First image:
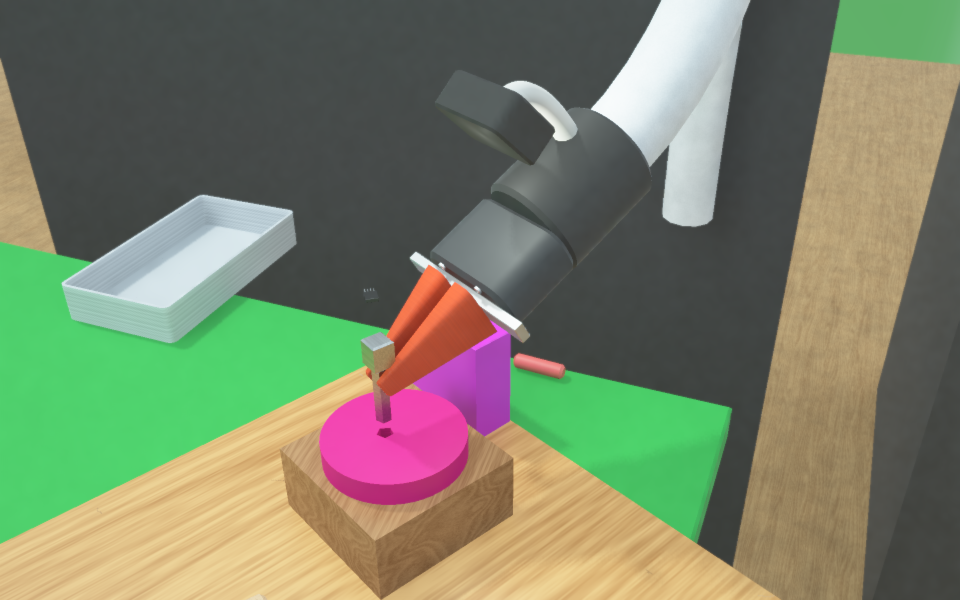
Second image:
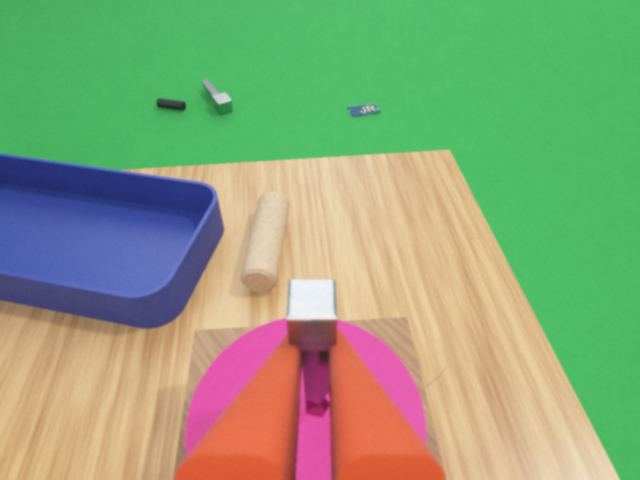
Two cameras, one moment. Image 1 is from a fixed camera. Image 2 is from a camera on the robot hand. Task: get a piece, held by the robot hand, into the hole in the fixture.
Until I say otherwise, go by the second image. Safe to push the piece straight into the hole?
Not yet. Twist the piece 4 degrees counterclockwise, as seen from its upper end. Then slide it straight in.
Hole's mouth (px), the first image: (385, 432)
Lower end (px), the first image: (384, 418)
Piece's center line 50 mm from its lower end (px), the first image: (377, 345)
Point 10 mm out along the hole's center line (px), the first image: (383, 418)
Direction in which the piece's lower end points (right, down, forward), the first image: [0.01, 0.85, 0.53]
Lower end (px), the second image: (315, 391)
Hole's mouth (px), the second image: (316, 404)
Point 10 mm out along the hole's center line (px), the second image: (316, 392)
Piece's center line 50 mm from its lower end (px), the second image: (312, 305)
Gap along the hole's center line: 10 mm
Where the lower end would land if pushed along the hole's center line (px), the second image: (316, 404)
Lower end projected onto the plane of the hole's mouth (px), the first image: (385, 432)
